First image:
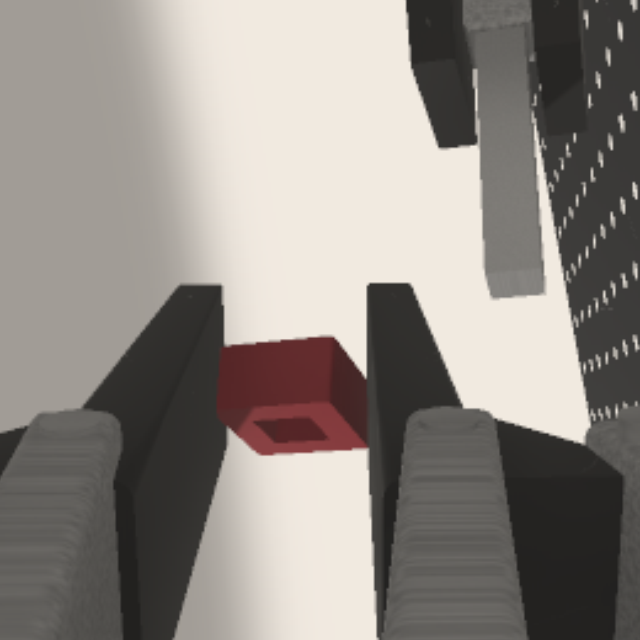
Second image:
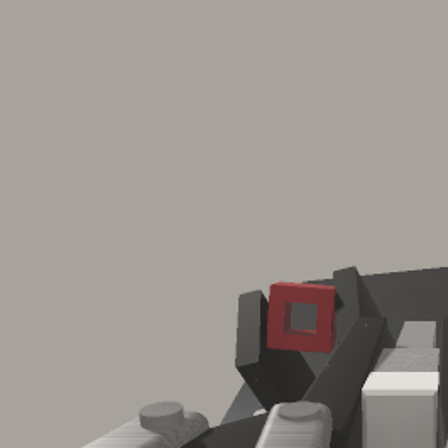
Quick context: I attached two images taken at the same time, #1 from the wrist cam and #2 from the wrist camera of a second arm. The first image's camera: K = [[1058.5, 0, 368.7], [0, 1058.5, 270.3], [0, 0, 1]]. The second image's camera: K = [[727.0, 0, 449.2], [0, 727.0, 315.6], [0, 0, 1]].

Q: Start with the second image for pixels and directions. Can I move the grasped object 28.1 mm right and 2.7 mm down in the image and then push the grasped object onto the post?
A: No. Turn the grasped object 5° clockwise, as seen from its back end. Then make that move, and push it straight on.
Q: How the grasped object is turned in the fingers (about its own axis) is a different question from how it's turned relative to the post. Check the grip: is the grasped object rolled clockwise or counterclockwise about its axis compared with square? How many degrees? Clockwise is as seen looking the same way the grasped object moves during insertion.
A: 19° counterclockwise
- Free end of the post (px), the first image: [515, 284]
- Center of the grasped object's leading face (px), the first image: [298, 365]
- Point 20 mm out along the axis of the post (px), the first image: [524, 439]
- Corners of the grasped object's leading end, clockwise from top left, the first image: [219, 345], [334, 333], [373, 385], [266, 394]
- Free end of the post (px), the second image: [420, 336]
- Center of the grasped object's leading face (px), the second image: [300, 319]
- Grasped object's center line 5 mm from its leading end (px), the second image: [304, 316]
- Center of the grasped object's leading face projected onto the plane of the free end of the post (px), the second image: [293, 324]
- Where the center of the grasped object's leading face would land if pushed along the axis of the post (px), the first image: [301, 313]
